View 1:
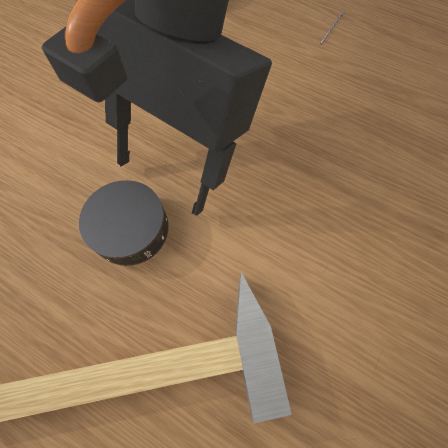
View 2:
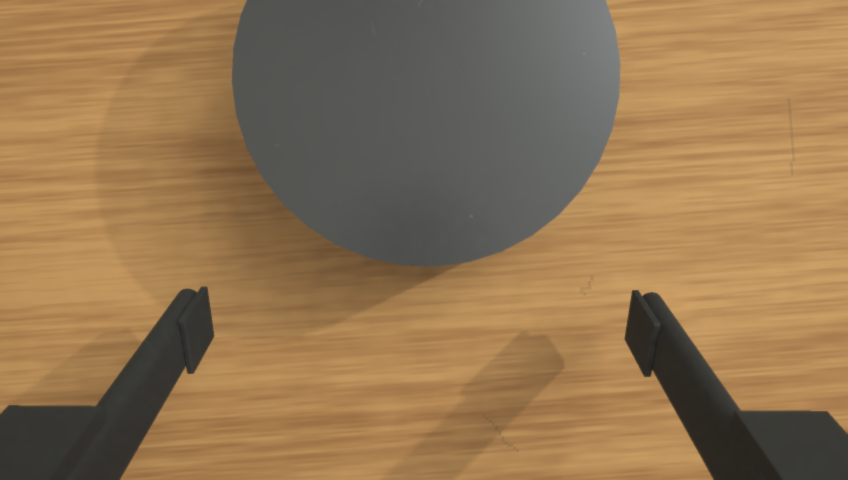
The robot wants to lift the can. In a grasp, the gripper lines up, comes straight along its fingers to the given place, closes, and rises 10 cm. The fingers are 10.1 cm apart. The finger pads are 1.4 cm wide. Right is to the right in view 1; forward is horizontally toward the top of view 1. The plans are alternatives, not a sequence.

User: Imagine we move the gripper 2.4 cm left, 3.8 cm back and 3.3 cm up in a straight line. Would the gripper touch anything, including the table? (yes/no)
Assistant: no

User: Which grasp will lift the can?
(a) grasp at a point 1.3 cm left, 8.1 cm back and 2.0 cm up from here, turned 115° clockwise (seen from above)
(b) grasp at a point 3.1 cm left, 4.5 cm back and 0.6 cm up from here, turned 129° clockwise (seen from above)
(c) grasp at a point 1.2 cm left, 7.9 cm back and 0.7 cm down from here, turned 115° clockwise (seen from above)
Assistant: (b)

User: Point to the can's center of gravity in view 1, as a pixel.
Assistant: [126, 223]

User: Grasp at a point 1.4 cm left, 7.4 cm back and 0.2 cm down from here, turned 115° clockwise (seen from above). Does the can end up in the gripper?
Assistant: No.

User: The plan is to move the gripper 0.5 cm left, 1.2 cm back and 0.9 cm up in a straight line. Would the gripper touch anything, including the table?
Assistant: No.

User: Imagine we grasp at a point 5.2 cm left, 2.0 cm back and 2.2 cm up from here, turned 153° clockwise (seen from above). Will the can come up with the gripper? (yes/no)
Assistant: no
